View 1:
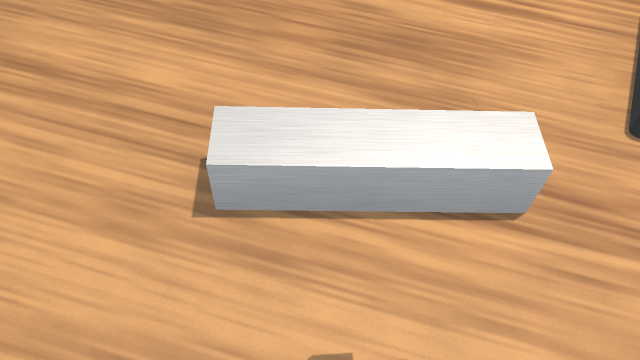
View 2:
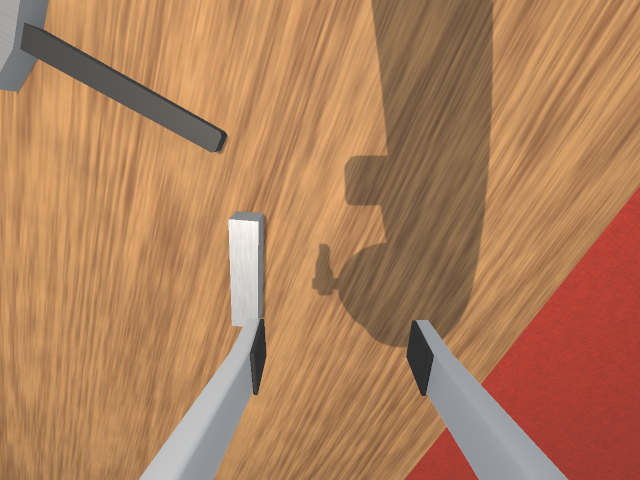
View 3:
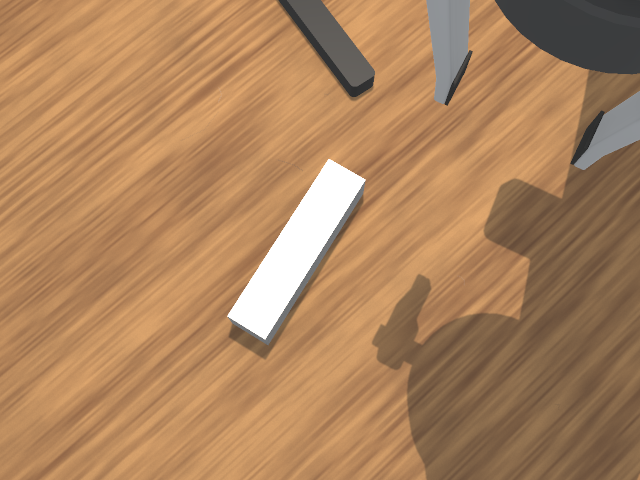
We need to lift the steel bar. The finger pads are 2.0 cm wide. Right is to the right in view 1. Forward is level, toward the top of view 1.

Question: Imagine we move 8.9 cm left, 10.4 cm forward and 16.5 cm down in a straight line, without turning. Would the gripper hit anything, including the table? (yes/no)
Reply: no
